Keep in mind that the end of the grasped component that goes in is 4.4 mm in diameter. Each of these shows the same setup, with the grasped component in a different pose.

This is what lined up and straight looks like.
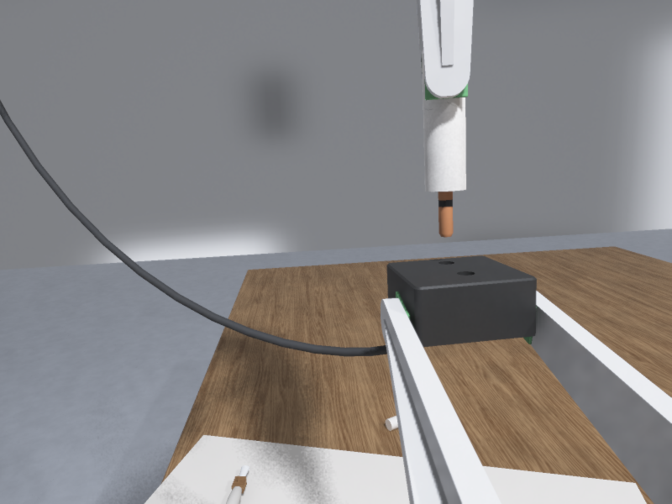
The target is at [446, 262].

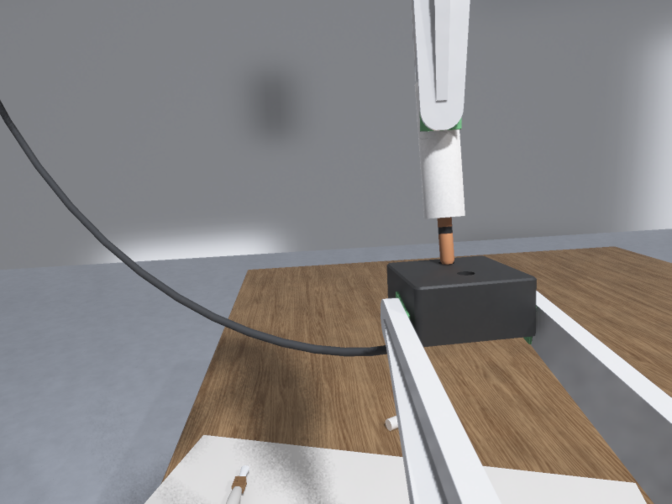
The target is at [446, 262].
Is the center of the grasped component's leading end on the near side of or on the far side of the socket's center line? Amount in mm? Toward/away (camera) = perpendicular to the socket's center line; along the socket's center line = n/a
near side, 3 mm
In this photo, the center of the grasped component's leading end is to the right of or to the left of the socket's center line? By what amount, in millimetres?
0 mm
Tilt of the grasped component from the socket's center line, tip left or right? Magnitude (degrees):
right, 3°
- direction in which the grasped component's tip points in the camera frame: [0.08, 1.00, 0.06]
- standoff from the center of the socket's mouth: 0 mm

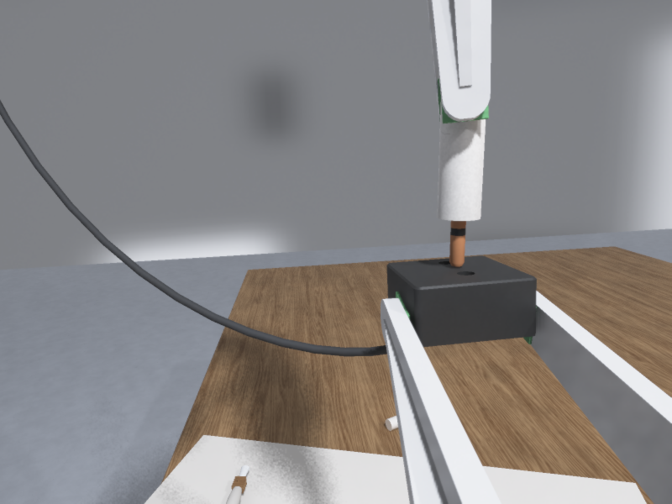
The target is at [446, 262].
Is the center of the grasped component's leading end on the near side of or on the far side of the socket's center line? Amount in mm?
near side, 7 mm
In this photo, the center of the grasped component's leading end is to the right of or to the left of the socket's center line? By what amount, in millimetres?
right, 3 mm
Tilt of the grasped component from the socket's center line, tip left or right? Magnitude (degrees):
left, 3°
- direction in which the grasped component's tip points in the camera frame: [0.01, 0.98, 0.21]
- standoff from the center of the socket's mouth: 1 mm

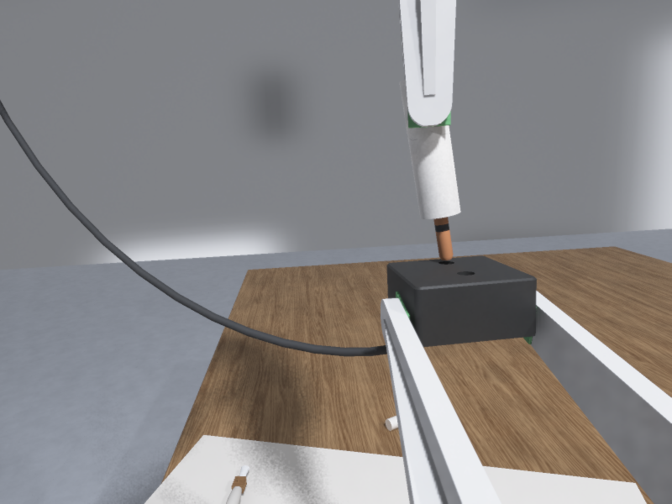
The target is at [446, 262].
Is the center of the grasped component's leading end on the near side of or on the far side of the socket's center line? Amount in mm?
0 mm
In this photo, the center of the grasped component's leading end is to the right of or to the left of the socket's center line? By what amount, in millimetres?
0 mm
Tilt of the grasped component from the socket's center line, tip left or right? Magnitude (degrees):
right, 7°
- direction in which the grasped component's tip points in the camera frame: [0.19, 0.96, 0.20]
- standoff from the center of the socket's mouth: 1 mm

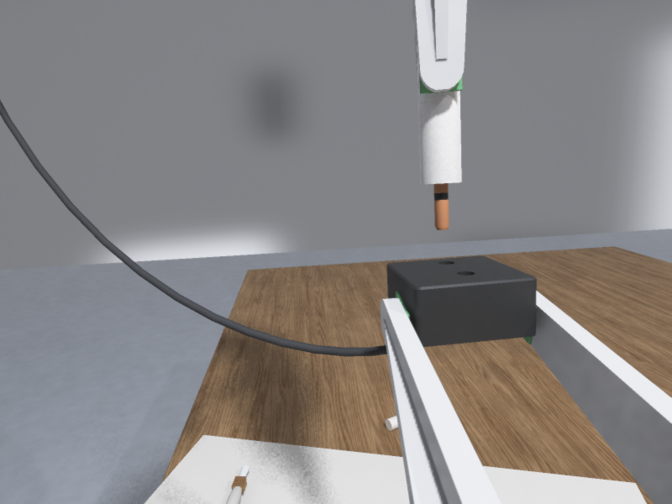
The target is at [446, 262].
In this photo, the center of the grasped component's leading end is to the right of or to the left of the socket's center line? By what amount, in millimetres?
left, 1 mm
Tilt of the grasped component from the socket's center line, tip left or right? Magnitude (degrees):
0°
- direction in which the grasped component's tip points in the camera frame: [0.05, 0.99, 0.13]
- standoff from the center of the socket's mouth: 11 mm

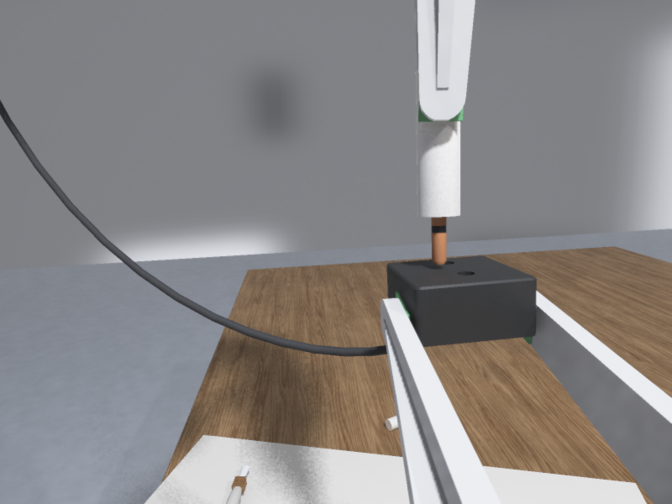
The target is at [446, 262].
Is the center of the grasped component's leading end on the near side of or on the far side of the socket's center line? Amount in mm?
near side, 9 mm
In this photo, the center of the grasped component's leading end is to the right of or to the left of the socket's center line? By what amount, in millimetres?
left, 2 mm
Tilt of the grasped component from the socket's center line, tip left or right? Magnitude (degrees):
left, 1°
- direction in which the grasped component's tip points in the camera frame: [0.04, 0.99, 0.14]
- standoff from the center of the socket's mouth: 2 mm

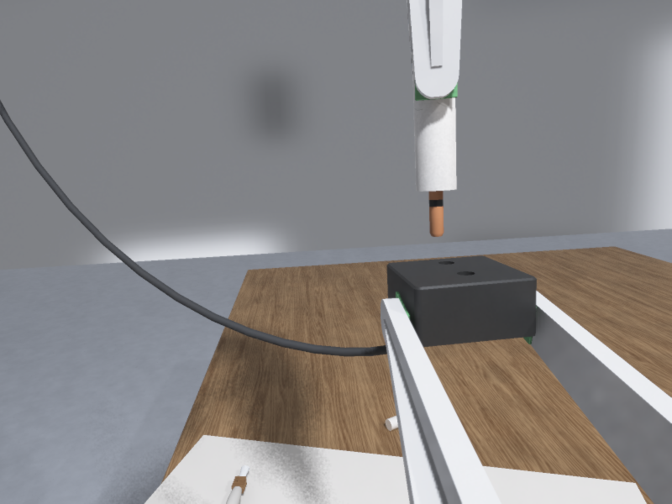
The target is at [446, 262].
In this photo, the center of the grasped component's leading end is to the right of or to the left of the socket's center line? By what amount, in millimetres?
left, 3 mm
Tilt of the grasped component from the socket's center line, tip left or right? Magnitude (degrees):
0°
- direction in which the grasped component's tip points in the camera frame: [0.05, 0.99, 0.16]
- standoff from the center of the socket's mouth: 9 mm

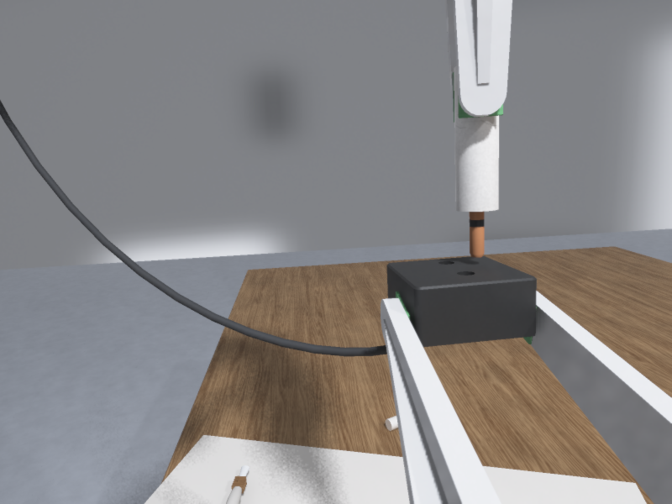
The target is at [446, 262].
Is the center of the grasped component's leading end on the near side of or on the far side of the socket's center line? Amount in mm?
near side, 3 mm
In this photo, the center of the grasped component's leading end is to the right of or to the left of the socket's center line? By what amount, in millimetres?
right, 9 mm
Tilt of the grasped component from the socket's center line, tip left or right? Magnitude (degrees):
0°
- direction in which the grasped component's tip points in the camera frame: [0.06, 0.98, 0.17]
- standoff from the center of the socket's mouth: 2 mm
